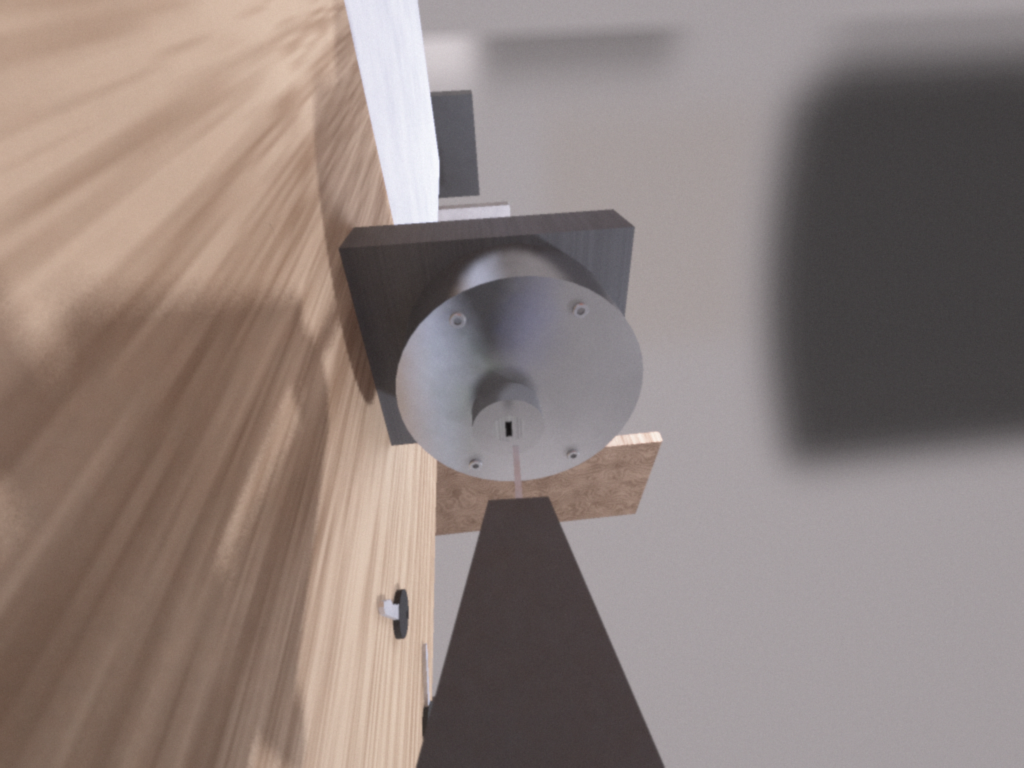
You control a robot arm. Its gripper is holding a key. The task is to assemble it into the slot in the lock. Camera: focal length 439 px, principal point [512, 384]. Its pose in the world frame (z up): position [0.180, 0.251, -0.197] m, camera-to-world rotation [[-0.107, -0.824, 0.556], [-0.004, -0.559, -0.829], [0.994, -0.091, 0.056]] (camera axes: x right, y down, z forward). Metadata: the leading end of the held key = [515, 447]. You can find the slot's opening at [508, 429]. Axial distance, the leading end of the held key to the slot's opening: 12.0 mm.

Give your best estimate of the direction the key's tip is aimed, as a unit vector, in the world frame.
[0.93, -0.37, 0.06]
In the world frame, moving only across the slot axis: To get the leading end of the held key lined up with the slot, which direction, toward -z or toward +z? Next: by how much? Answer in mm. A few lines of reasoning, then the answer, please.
Move to the right ≈ -1.5 mm, along [0.02, 0.06, 1.00]
Move further from the camera ≈ 1.2 mm, along [-0.37, -0.93, 0.07]
z: -1.5 × 1.0 + 1.2 × 0.07 = -1.4 mm
=> 1.4 mm -z
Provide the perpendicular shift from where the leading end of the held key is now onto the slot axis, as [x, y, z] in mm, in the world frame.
[-0.5, -1.2, -1.4]
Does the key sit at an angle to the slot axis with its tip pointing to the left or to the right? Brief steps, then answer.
Tip at [515, 447]
20 mm back along its center line: [518, 491]
If it were straight, that would be at [522, 490]
The difference has a component of 3.7 px to the left
At about 3.16 px/mm, that's 3.7 / 3.16 = 1.2 mm
Its rear end leans asin(1.2 / 20) = 3° that way, so its tip points to the right
=> right
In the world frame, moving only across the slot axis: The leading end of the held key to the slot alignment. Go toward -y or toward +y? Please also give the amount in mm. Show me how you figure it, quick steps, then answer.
Move to the right ≈ -1.5 mm, along [0.02, 0.06, 1.00]
Move further from the camera ≈ 1.2 mm, along [-0.37, -0.93, 0.07]
y: -1.5 × 0.06 + 1.2 × -0.93 = -1.2 mm
=> 1.2 mm -y
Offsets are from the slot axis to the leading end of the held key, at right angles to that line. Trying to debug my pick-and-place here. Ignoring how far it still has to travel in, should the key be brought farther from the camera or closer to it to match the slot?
Farther
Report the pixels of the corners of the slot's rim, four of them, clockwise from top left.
[504, 421], [511, 421], [512, 436], [505, 436]
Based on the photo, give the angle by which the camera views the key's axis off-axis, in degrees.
43
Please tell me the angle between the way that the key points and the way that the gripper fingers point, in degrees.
0
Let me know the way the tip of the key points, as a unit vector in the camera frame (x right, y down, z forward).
[-0.04, -0.57, 0.82]
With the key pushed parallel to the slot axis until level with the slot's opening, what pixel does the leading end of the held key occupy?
[512, 426]
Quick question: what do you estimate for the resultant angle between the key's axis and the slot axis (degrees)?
3
